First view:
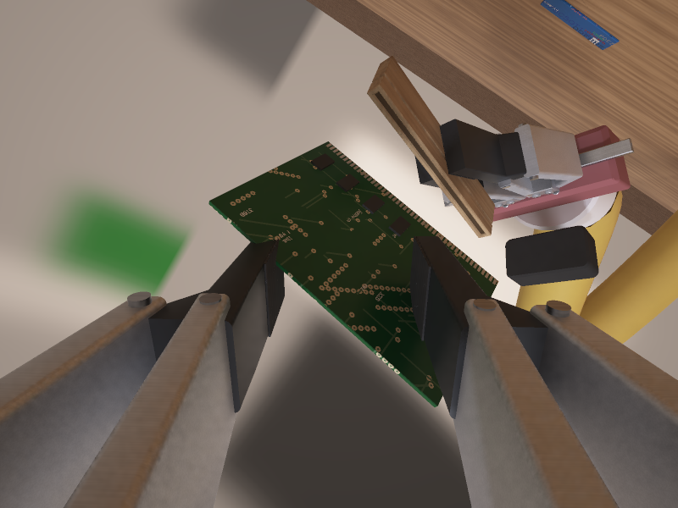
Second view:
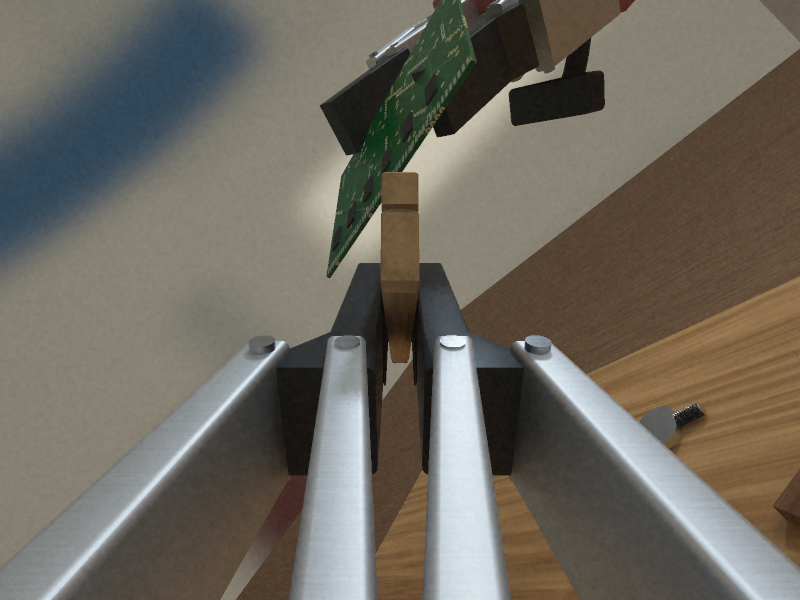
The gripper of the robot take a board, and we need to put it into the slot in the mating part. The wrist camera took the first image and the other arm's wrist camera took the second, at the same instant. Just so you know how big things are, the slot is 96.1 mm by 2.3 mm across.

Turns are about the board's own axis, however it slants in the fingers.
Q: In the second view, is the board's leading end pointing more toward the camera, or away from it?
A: Toward
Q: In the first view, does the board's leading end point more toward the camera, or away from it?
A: Away
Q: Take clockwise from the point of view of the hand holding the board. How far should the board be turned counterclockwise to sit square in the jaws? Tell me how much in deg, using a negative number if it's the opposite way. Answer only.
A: 27
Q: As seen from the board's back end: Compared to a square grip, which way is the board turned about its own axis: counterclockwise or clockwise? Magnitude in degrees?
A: 27° clockwise
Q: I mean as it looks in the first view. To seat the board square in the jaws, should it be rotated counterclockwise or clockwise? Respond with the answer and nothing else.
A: Counterclockwise
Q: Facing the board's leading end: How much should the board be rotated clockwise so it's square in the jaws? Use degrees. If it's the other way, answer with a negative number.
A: 27
